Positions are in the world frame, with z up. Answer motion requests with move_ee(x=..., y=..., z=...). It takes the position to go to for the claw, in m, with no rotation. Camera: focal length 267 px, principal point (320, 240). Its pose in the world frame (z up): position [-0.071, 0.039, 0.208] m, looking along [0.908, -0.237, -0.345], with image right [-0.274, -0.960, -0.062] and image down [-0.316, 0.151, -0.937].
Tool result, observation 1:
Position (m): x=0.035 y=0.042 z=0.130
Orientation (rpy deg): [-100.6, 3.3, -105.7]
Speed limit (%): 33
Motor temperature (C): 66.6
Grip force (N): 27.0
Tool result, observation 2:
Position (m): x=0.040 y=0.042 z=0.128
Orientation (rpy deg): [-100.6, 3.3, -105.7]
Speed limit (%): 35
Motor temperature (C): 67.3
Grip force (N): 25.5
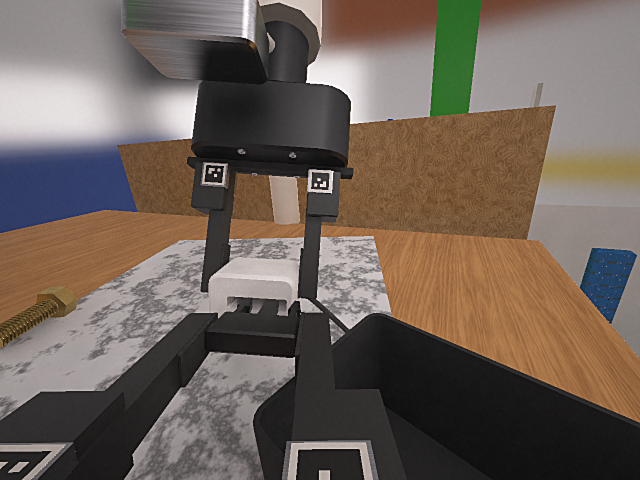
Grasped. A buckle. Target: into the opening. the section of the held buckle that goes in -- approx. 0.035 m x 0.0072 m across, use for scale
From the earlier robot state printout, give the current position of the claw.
x=0.040 y=0.042 z=0.128
